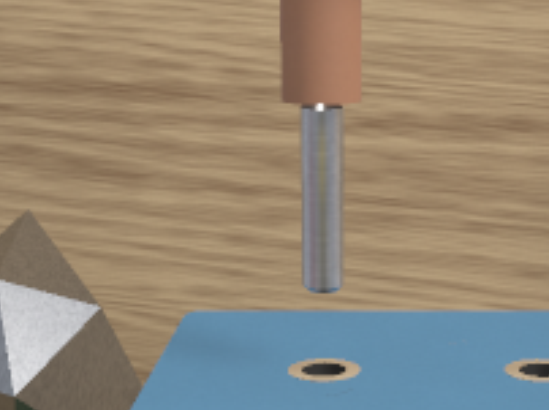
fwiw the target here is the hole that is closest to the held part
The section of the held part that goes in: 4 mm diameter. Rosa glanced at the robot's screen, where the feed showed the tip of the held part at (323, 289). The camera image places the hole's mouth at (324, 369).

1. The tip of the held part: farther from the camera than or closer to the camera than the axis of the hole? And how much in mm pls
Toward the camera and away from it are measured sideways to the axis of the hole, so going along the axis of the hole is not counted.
0.0 mm
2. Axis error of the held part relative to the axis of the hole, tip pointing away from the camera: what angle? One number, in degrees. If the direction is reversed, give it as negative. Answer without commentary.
0.0
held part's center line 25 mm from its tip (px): (320, 23)
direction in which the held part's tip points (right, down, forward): [0.00, 0.98, 0.22]
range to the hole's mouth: 12.8 cm
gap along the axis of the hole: 8.0 mm
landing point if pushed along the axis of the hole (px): (324, 369)
